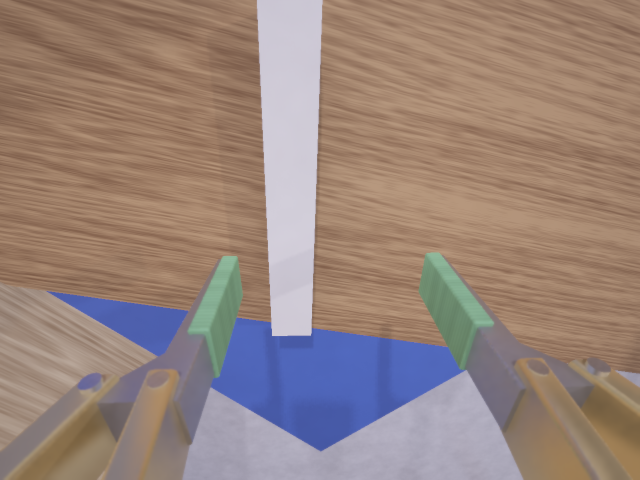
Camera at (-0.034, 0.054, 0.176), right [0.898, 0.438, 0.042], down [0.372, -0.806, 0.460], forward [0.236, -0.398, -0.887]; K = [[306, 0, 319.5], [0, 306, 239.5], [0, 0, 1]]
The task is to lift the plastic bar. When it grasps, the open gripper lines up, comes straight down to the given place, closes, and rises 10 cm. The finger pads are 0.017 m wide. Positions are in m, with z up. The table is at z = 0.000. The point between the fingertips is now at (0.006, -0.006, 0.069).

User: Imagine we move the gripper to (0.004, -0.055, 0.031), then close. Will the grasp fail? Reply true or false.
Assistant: true
